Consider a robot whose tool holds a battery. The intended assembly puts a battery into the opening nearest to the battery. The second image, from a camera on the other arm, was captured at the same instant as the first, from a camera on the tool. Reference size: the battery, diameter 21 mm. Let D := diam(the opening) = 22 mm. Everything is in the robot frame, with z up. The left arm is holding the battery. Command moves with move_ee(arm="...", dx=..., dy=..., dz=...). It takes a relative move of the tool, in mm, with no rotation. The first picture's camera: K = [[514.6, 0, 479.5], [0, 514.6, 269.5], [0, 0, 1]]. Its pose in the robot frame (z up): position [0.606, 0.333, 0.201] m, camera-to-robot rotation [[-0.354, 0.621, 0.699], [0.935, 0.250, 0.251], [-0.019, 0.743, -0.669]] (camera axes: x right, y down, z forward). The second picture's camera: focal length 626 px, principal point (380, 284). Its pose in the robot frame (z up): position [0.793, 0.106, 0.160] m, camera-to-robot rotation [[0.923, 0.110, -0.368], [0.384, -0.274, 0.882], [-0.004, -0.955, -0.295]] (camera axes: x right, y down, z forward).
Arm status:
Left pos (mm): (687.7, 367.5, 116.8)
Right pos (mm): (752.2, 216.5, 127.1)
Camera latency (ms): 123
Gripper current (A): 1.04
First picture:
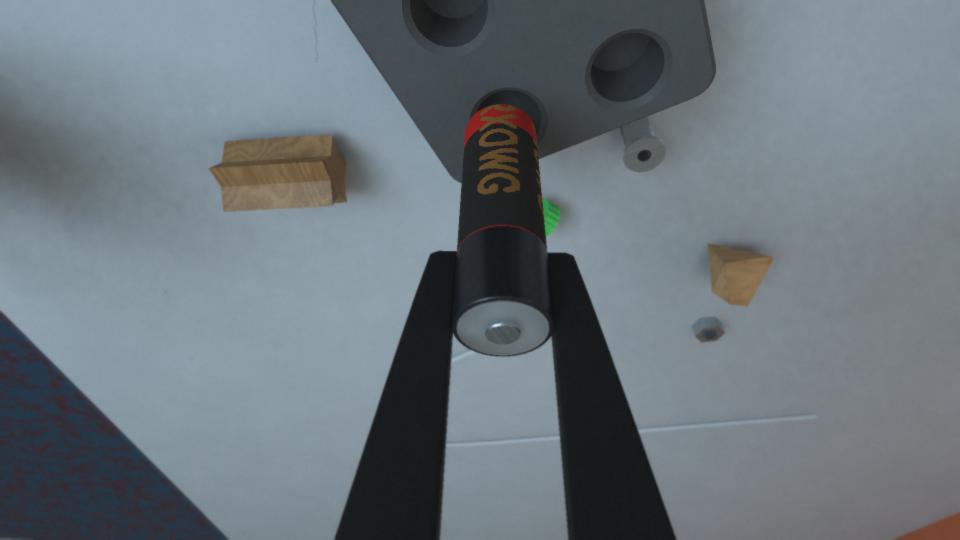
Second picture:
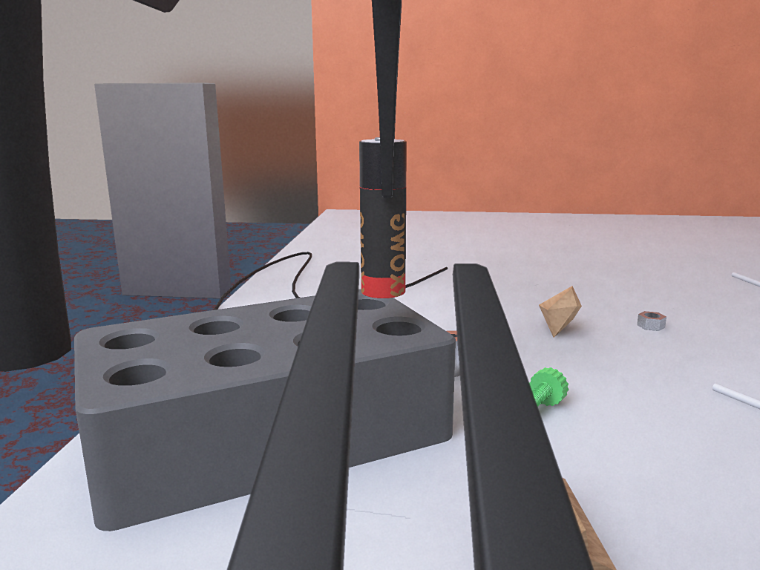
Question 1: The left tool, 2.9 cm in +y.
move_ee(arm="left", dx=0.0, dy=29.0, dz=0.0)
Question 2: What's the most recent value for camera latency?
123 ms
